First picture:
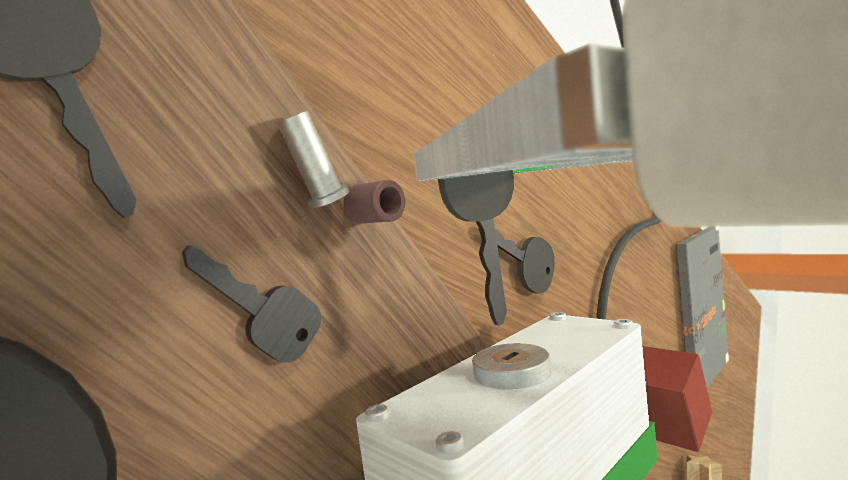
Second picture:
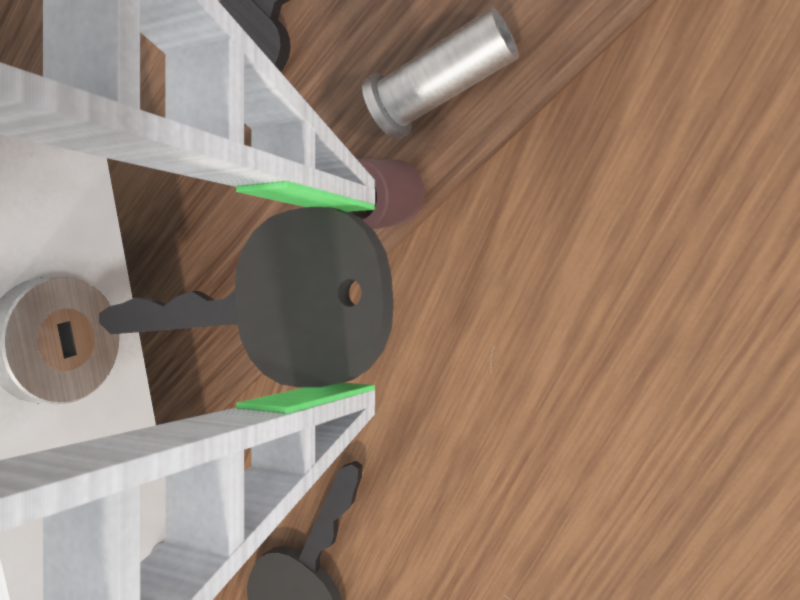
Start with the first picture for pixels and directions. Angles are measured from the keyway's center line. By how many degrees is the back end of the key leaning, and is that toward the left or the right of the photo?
2°, toward the left.

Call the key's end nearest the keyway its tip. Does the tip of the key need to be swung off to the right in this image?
No.

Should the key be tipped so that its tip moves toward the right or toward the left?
Its tip should move toward the left.

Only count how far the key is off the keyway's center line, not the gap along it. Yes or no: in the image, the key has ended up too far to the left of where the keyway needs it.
Yes

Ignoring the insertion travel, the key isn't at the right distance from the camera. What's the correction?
Move it farther from the camera.

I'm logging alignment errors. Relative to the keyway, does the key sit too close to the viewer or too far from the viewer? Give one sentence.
It sits too close to the viewer.

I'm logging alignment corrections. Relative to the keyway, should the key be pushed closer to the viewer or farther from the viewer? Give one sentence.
It should be pushed farther from the viewer.

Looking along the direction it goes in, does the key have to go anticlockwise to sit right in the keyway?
Yes

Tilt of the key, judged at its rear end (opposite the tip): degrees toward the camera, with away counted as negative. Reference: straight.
2°

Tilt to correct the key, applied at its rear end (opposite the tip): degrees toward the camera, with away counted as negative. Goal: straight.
-2°

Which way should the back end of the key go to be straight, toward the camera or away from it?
Away from the camera, by 2°.
